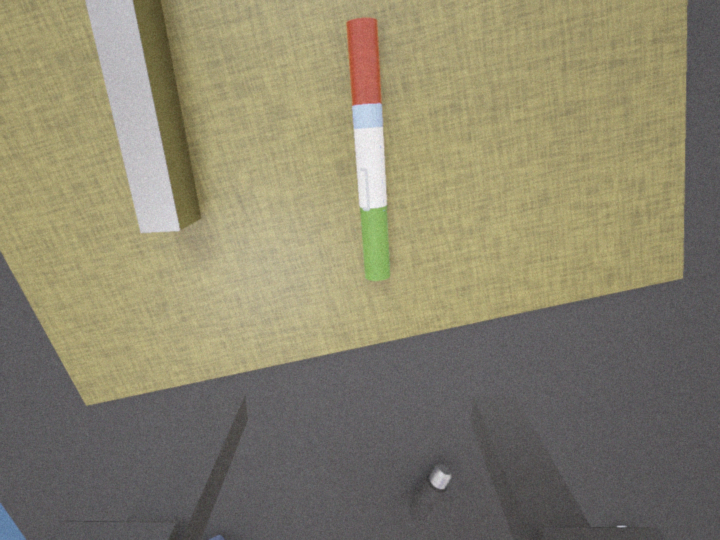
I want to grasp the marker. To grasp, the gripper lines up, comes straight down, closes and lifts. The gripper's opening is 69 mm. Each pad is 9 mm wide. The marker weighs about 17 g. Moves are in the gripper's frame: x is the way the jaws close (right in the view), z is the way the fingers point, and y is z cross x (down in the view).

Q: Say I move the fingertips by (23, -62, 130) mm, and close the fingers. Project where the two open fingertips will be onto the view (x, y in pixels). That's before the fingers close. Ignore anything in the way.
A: (340, 164) and (463, 165)

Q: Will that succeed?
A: No
